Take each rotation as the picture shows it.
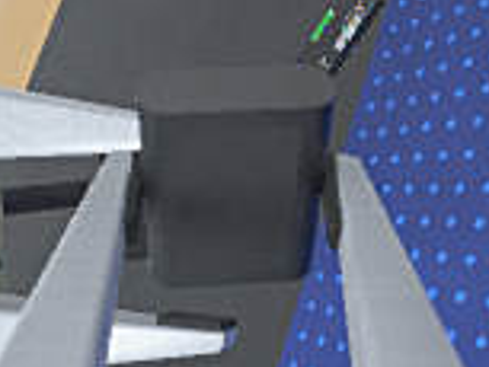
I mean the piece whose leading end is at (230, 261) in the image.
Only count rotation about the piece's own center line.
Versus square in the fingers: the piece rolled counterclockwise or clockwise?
counterclockwise
